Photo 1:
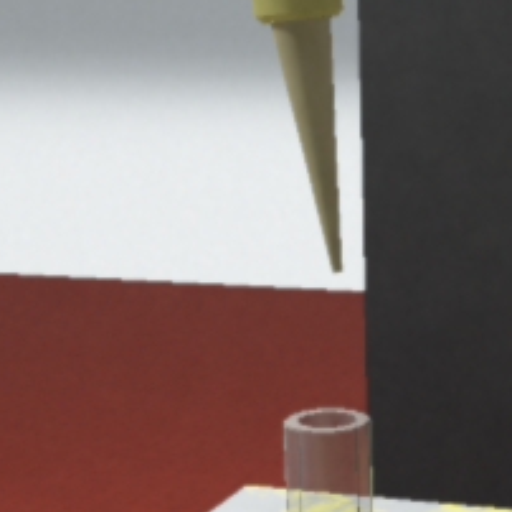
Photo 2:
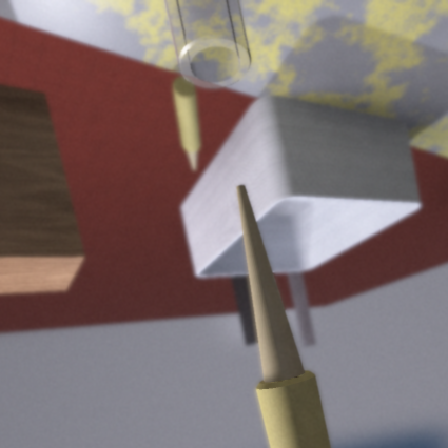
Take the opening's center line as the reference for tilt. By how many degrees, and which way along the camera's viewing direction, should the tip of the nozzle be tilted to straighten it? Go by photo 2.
7° away from the camera

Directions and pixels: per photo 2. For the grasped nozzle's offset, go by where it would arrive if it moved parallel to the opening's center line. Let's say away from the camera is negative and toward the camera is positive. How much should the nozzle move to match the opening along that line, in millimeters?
-2.5 mm
